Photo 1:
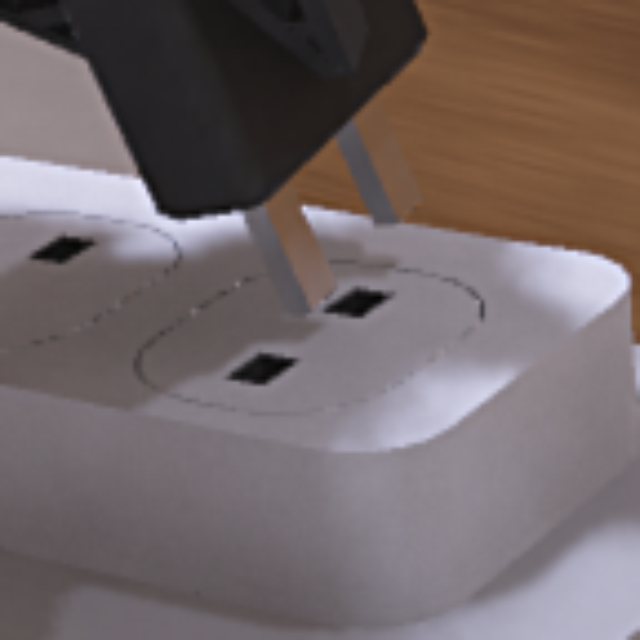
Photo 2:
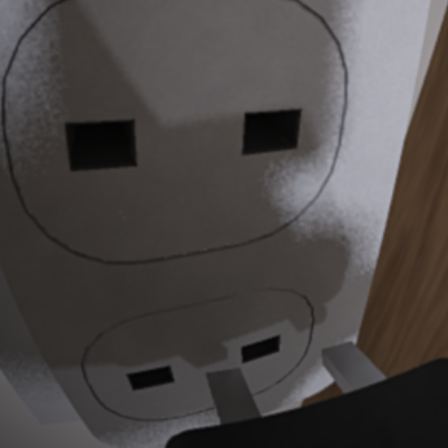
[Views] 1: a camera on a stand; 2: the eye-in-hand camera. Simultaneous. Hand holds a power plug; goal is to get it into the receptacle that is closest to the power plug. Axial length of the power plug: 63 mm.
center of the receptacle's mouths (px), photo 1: (310,335)
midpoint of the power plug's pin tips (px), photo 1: (357,258)
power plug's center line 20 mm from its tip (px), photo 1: (295,120)
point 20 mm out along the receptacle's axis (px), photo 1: (298,184)
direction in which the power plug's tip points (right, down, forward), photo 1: [0.40, 0.88, 0.27]
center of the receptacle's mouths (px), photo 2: (207,365)
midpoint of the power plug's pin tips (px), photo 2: (281,365)
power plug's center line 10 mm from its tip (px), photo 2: (301,398)
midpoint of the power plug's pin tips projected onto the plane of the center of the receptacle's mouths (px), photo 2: (268,345)
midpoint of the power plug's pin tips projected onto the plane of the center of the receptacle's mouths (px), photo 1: (361,297)
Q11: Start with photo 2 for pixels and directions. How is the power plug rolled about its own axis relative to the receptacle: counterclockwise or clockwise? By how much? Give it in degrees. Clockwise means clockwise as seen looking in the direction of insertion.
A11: 0°
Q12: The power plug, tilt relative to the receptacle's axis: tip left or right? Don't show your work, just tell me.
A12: right
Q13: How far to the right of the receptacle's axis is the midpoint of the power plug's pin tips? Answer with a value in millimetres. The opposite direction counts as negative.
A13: 12
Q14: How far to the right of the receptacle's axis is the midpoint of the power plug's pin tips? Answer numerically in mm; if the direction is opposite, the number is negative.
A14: 12
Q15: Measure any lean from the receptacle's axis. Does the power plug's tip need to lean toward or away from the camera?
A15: It needs to lean toward the camera.
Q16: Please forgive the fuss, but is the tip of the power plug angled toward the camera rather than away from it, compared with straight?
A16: No
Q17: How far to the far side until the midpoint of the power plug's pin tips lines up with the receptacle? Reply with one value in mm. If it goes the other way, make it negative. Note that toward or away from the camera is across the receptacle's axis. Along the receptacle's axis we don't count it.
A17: -3
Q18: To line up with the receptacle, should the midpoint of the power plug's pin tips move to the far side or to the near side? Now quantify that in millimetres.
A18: 3 mm to the near side
